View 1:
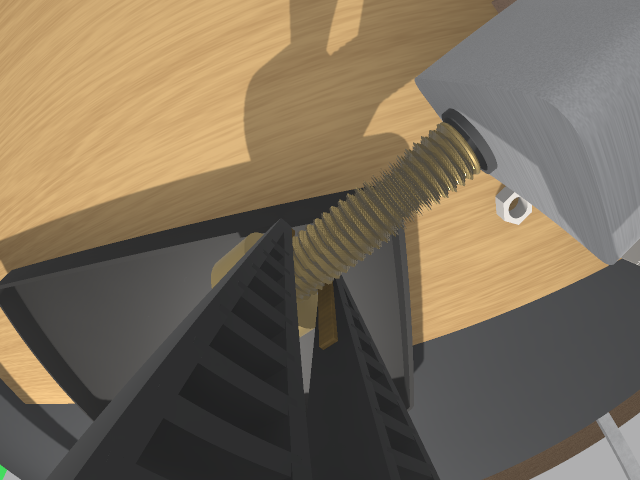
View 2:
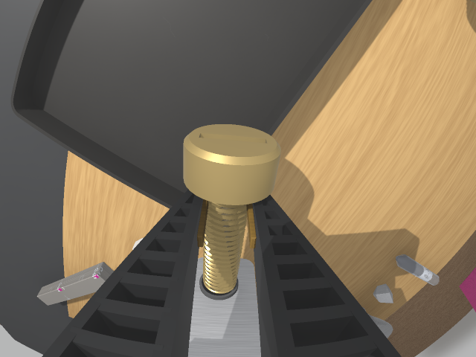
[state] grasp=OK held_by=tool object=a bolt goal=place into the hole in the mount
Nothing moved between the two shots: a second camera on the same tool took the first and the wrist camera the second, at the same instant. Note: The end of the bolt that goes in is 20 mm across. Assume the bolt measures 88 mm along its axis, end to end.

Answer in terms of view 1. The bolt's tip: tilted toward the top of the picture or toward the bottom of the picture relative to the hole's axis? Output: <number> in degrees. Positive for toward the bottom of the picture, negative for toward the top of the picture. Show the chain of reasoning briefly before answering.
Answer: Tip at x=461, y=146
50 mm back along its center line: x=333, y=243
If it were straight, that would be at x=337, y=246
The difference has a component of 4.7 px toward the top of the picture
At about 3.15 px/mm, that's 4.7 / 3.15 = 1.5 mm
Its tail end leans asin(1.5 / 50) = 2° that way, so its tip points toward the bottom of the picture
Answer: 2

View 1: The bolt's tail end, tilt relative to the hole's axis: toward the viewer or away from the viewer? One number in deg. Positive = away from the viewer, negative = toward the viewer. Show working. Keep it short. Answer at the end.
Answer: Tip at x=461, y=146
50 mm back along its center line: x=333, y=243
If it were straight, that would be at x=337, y=246
The difference has a component of 1.7 px toward the viewer
At about 0.87 px/mm, that's 1.7 / 0.87 = 2.0 mm
Its tail end leans asin(2.0 / 50) = 2° that way, so its tip points away from the viewer
Answer: -2
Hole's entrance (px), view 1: x=465, y=144
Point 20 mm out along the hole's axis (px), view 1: x=416, y=184
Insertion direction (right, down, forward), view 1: [0.74, -0.60, -0.29]
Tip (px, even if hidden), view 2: x=219, y=280
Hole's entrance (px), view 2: x=218, y=281
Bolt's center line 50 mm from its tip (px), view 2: x=225, y=215
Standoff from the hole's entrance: 1.8 mm
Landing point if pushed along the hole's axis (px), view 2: x=219, y=282
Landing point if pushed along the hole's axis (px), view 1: x=466, y=143
